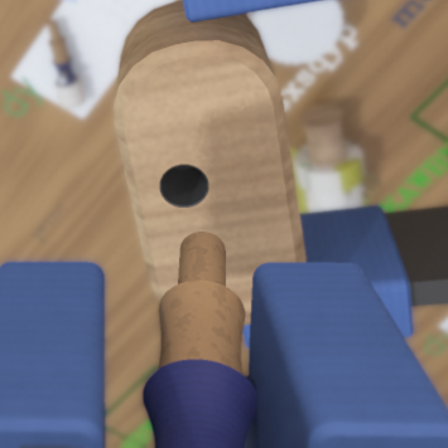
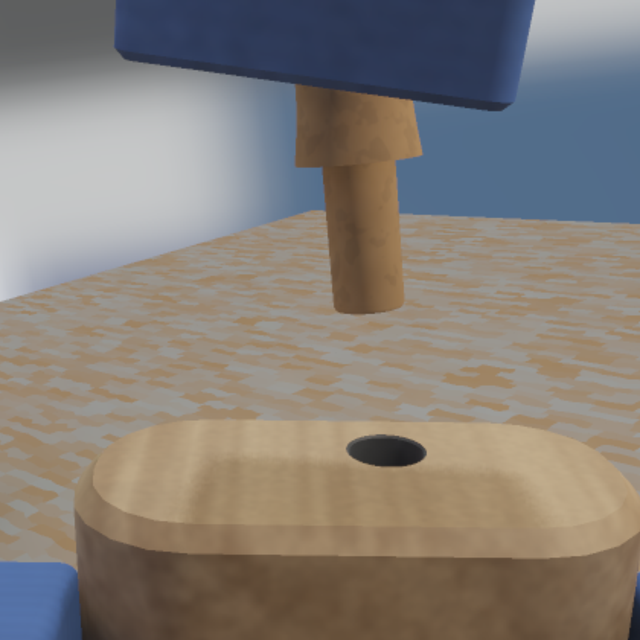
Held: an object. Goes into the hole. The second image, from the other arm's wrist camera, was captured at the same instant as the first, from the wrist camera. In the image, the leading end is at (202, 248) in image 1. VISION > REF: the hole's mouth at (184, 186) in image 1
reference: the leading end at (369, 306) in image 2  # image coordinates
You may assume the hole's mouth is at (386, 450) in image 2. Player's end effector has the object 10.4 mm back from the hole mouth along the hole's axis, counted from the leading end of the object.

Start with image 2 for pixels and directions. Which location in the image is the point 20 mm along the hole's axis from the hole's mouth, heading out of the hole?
(401, 148)
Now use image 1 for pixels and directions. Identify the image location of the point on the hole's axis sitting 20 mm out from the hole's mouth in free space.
(190, 293)
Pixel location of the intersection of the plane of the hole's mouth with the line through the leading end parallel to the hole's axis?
(198, 197)
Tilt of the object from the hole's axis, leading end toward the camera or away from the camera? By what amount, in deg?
7 deg toward
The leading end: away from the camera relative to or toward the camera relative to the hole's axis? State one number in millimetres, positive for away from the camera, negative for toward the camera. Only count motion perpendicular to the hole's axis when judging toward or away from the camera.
+2
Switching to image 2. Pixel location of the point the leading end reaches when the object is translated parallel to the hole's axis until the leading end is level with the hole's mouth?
(362, 457)
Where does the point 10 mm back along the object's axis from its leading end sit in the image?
(357, 144)
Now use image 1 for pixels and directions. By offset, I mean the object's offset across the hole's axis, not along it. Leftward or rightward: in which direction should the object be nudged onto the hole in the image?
Leftward
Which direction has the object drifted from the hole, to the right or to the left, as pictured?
It has drifted to the right.
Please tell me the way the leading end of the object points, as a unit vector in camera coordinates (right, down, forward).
[0.14, -0.49, 0.86]
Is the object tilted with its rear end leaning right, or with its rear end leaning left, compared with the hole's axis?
left
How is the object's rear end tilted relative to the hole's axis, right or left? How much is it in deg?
4 deg left
